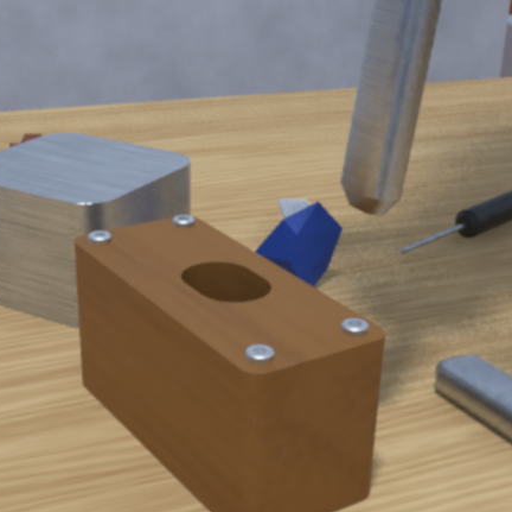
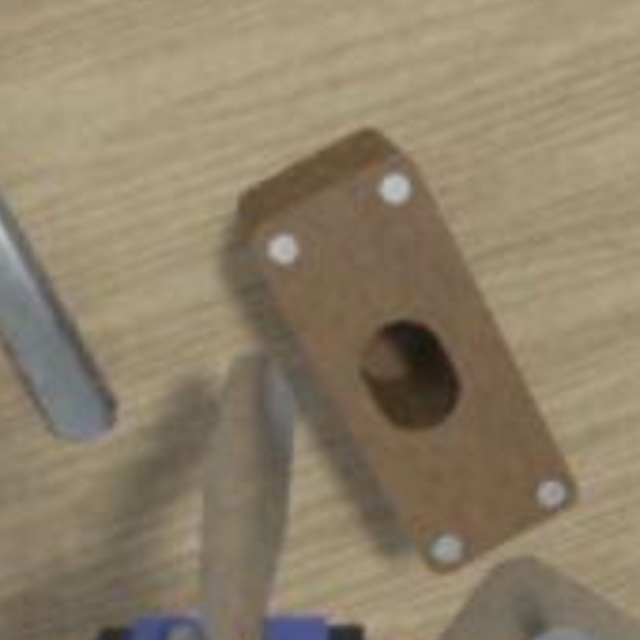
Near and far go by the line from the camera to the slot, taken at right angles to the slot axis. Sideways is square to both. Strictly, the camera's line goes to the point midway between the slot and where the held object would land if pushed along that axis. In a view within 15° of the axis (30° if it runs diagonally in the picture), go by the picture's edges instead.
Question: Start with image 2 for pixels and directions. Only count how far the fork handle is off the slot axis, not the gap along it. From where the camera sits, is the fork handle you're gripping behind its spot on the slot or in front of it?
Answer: In front
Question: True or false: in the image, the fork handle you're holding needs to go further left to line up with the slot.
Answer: False
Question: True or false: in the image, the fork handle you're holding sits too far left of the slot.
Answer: True
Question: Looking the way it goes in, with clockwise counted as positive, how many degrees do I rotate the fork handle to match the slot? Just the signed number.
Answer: -3
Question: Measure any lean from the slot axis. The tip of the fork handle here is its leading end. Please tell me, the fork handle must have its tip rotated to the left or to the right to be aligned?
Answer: To the left.
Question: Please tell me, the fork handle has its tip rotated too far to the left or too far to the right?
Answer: Too far to the right.
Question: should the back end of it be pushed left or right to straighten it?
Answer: right
